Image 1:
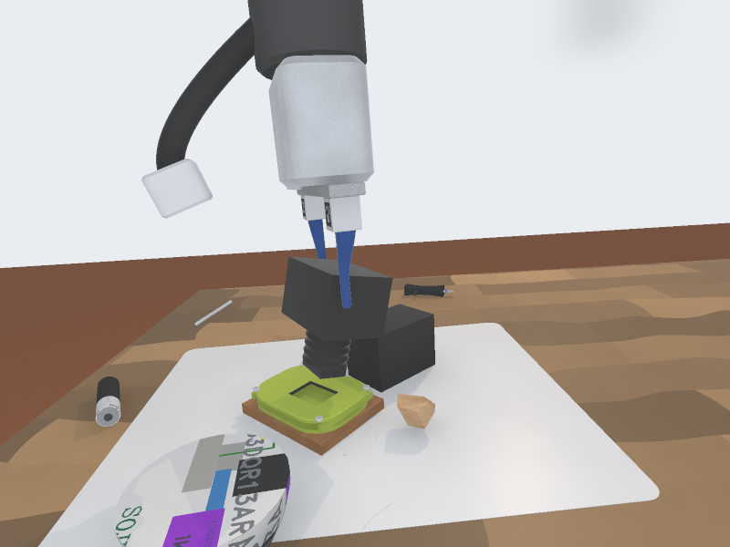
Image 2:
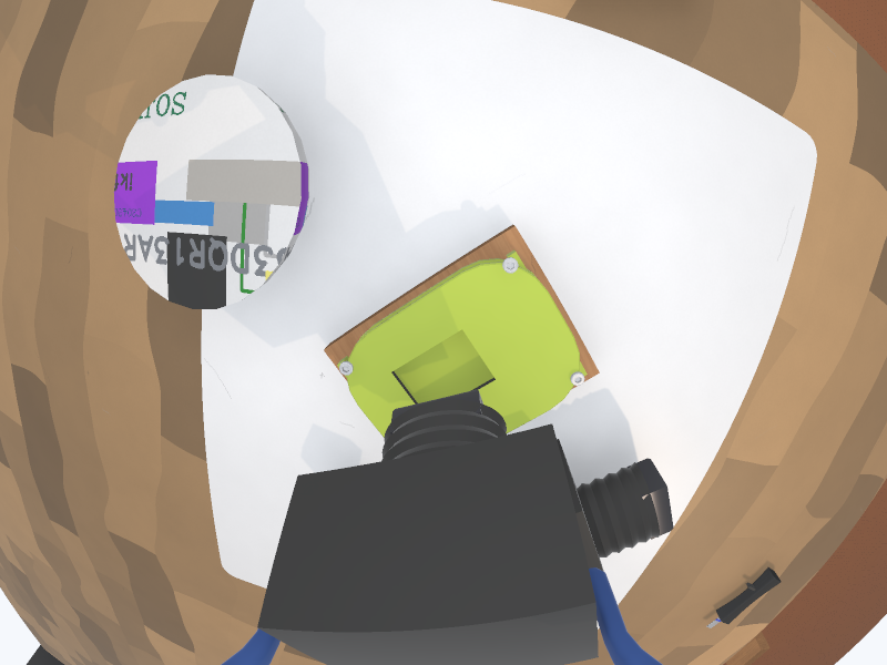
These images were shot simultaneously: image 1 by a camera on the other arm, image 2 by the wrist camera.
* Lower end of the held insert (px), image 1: [323, 370]
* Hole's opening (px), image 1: [313, 392]
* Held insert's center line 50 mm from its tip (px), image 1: [334, 294]
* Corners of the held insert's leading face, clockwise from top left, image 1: [303, 364], [326, 362], [344, 376], [320, 379]
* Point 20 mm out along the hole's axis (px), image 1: [310, 364]
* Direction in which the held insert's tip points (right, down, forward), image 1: [-0.15, 0.98, 0.14]
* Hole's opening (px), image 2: [443, 376]
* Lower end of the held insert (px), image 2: [444, 420]
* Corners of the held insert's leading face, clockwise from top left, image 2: [395, 408], [476, 389], [491, 431], [416, 447]
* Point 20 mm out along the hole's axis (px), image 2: [439, 406]
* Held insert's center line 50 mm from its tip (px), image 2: [445, 581]
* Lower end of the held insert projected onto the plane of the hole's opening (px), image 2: [446, 399]
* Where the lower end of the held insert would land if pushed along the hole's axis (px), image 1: [325, 389]

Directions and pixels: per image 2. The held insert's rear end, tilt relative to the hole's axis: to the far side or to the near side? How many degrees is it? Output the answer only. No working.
Far side, 13.7 degrees

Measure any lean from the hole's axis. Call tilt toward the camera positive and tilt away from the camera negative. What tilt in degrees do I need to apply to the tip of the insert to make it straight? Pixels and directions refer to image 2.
-13.7°

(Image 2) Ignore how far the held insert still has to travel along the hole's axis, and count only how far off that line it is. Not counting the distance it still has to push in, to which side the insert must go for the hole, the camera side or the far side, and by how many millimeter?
To the camera side, 7.8 mm.

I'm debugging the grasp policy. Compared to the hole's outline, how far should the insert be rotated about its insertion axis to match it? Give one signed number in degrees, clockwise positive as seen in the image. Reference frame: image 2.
-16.1°

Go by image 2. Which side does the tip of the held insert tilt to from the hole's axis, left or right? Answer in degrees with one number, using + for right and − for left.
-4.4

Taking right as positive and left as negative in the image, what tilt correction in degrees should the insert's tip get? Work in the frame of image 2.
4.4°

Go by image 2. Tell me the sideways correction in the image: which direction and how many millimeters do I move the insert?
Left, 1.9 mm

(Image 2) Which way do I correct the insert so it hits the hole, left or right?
left

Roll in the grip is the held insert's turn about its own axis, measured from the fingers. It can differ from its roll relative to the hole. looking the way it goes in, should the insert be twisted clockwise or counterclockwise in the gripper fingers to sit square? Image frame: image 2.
clockwise

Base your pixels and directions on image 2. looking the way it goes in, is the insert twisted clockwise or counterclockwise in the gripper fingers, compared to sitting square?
counterclockwise
